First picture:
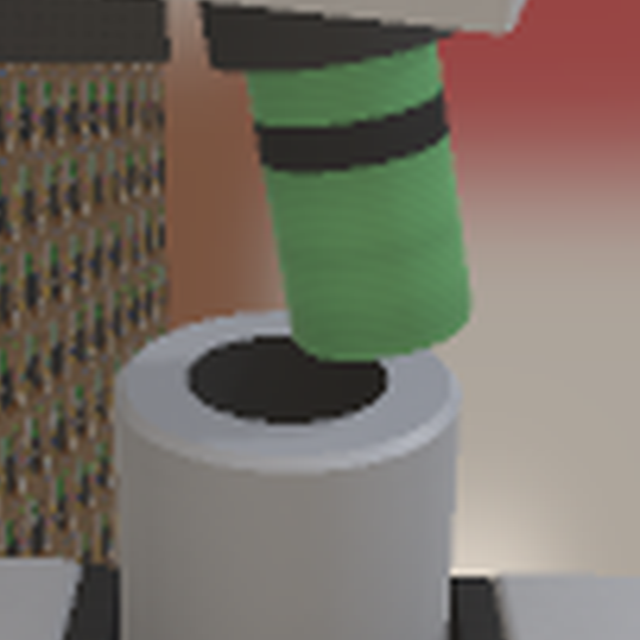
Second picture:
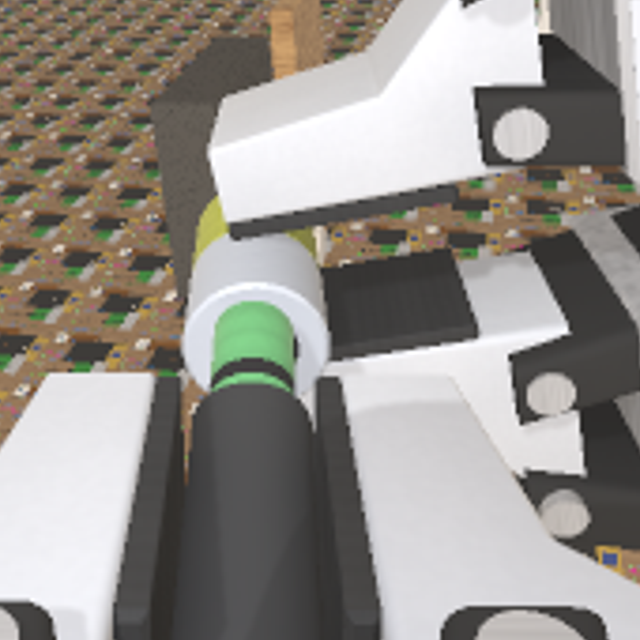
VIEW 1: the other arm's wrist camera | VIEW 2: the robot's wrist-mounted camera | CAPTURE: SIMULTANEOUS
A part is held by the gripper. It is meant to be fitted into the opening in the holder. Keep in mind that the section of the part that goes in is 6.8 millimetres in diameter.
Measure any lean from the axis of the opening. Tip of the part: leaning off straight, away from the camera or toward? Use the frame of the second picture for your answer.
Toward
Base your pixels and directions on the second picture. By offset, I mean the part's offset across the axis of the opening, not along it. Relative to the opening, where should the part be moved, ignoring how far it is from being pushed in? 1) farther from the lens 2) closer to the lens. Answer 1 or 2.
1
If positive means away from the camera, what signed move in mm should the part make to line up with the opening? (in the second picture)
+3.5 mm
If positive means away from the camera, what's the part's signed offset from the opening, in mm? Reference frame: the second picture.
-3.5 mm
